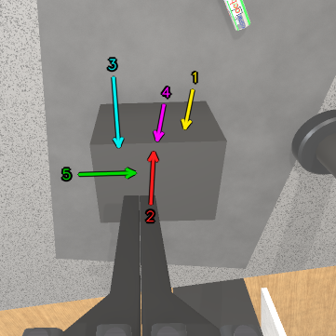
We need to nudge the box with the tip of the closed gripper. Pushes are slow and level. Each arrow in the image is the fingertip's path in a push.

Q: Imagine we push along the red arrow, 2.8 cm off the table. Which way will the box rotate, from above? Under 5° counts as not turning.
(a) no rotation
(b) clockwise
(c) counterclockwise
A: a
